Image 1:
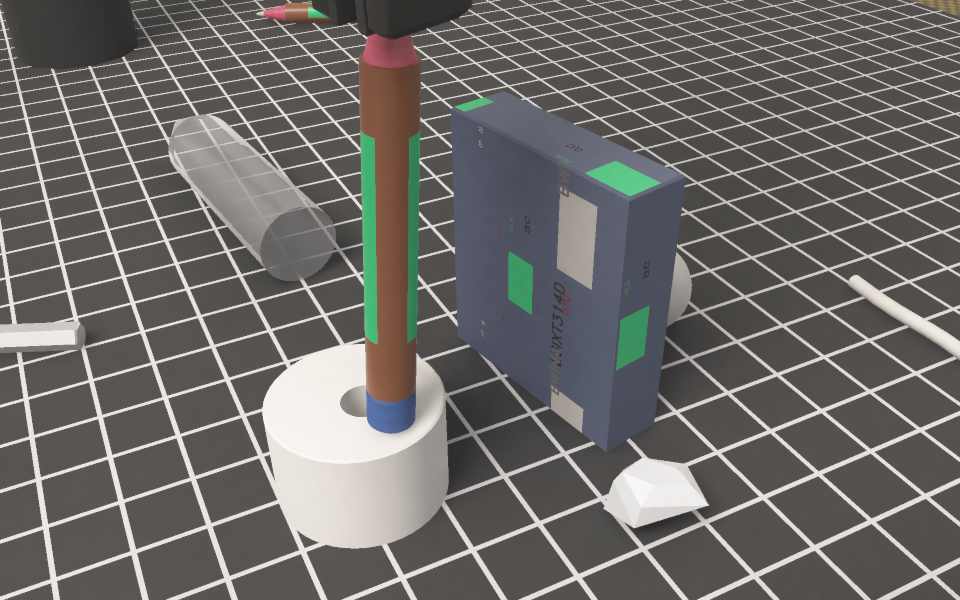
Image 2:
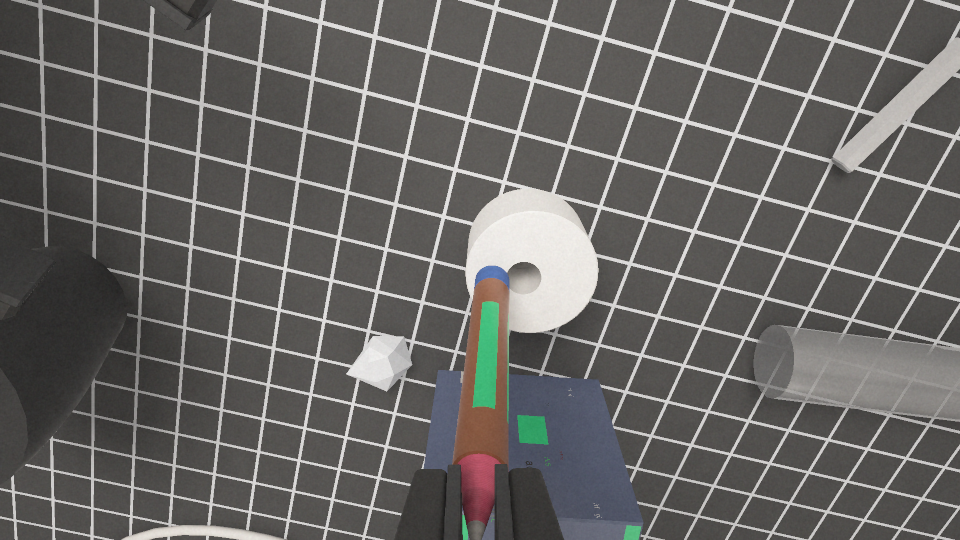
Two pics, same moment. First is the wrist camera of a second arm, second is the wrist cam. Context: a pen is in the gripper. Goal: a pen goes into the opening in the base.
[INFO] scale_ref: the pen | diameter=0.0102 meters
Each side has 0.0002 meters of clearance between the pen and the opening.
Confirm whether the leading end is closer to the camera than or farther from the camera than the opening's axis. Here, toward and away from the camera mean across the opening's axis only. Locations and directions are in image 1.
closer
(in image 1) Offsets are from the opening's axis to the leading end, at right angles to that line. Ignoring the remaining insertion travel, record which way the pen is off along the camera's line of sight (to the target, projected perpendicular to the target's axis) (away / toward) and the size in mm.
Toward, 8 mm
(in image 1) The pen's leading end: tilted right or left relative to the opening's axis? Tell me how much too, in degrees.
4° left
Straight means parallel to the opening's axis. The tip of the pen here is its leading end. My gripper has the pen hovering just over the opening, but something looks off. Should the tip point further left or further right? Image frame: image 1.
Further right.
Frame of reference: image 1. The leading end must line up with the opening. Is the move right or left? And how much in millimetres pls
5 mm left
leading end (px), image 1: (391, 420)
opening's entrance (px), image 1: (364, 400)
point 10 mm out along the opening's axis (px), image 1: (360, 364)
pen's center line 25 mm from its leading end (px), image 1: (390, 323)
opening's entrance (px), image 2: (523, 278)
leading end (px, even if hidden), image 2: (492, 279)
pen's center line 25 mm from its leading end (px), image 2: (489, 321)
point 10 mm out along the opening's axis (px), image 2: (525, 292)
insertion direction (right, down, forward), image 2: [0.03, -0.38, 0.92]
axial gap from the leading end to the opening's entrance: 0 mm
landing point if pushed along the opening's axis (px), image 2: (492, 278)
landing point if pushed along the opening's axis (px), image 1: (391, 422)
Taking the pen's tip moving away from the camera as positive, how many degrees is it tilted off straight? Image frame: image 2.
-3°
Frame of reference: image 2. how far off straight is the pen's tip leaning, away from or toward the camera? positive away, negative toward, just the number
-3°
